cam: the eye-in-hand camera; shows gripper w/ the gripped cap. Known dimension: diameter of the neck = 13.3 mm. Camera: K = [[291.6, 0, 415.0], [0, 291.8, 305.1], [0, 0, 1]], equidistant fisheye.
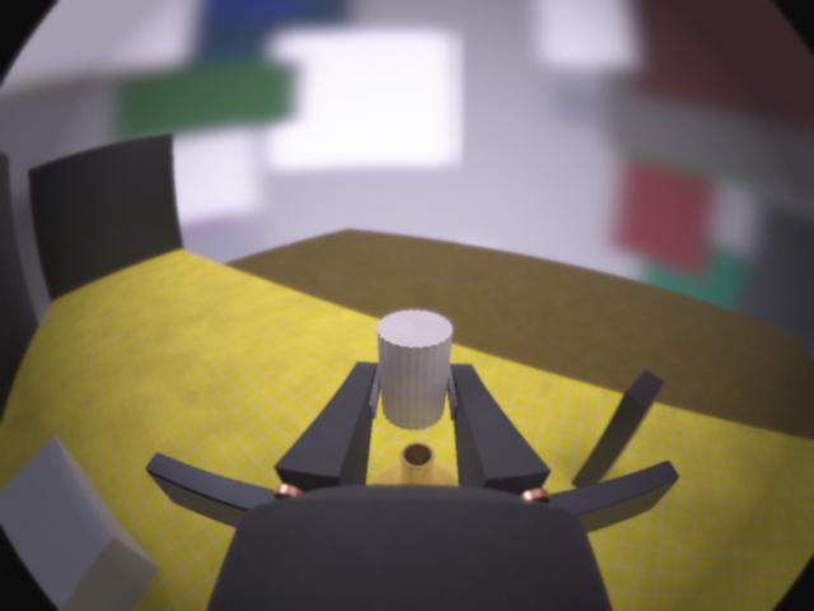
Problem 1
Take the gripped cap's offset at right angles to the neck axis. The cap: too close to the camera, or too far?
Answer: Too close
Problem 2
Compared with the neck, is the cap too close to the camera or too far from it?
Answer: Too close
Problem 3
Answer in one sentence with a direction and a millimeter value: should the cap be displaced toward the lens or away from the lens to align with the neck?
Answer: It should be displaced 2 mm away from the lens.
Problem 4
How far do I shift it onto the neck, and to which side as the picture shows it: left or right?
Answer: 2 mm to the right
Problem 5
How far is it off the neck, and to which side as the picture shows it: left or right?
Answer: 2 mm to the left
